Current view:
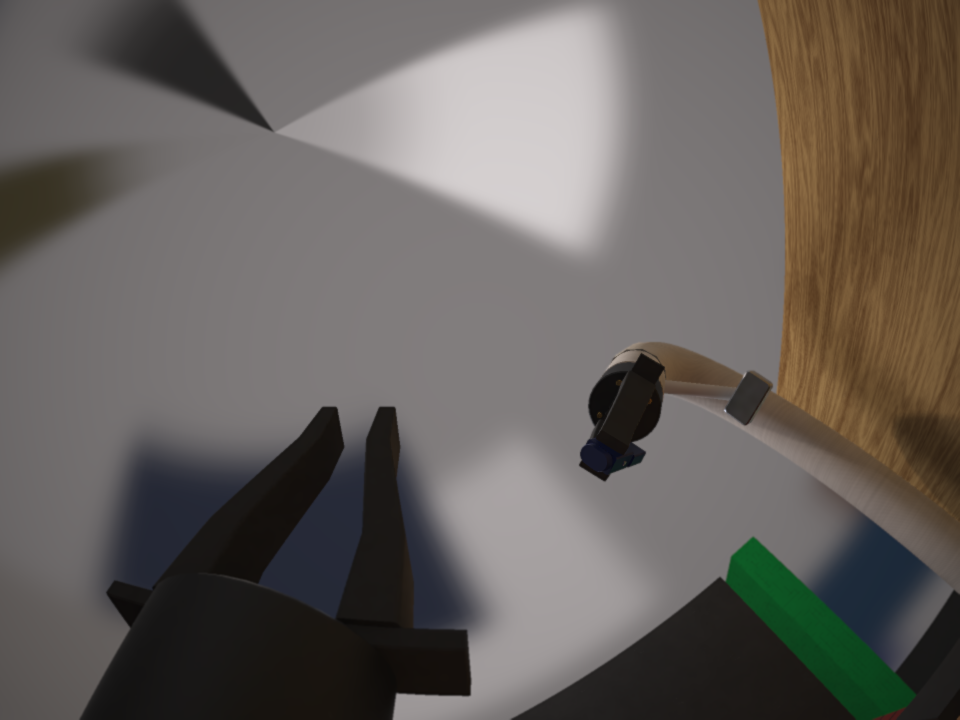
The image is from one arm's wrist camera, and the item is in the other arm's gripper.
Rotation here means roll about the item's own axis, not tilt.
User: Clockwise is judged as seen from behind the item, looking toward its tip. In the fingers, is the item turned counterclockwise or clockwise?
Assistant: Clockwise
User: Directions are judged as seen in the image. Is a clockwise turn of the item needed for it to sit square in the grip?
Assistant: Yes
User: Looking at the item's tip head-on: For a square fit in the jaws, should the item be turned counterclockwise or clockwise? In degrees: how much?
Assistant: Clockwise, 6°
